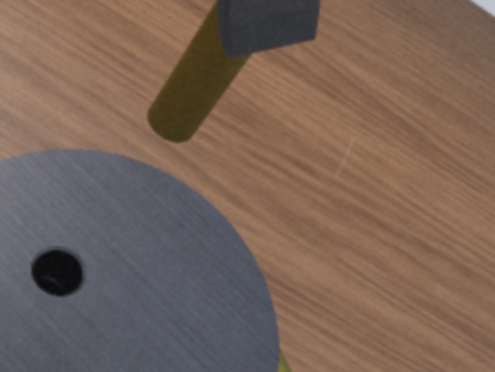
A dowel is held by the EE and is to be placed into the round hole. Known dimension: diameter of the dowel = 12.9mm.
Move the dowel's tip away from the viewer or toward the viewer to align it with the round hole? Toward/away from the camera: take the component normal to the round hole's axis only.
Toward
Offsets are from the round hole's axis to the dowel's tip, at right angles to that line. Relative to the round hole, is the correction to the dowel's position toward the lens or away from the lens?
Toward the lens
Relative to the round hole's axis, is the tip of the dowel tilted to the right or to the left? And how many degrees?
0°
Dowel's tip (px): [171, 121]
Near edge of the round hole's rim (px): [46, 290]
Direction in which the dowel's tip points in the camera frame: [-0.48, 0.56, 0.68]
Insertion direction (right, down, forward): [-0.48, 0.57, 0.67]
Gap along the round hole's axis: 70.5 mm
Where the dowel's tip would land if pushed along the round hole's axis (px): [84, 252]
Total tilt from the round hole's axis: 0°
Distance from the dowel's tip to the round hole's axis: 10.6 mm
